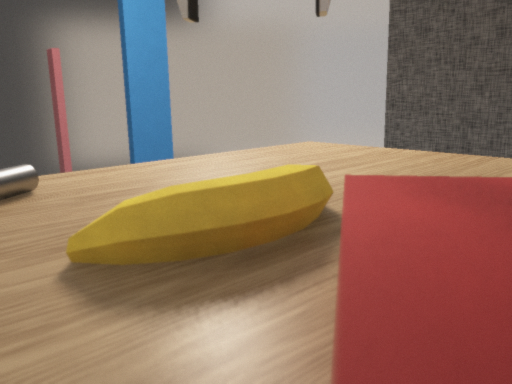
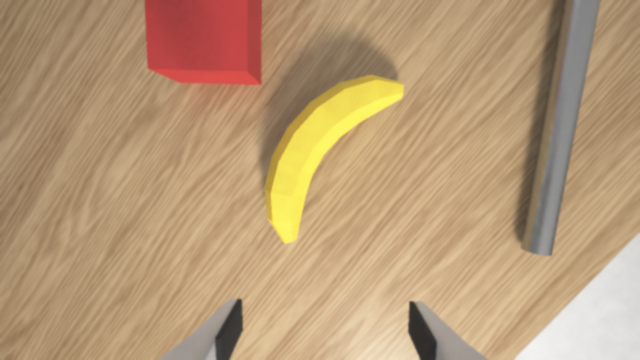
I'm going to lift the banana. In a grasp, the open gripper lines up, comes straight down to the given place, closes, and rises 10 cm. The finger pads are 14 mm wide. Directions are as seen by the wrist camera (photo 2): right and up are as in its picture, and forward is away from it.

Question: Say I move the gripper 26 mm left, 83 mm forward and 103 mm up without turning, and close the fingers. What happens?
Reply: A finger hits the banana on the way in.

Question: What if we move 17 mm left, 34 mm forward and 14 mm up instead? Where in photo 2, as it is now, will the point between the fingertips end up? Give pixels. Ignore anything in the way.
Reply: (292, 257)

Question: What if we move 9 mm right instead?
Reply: (346, 315)
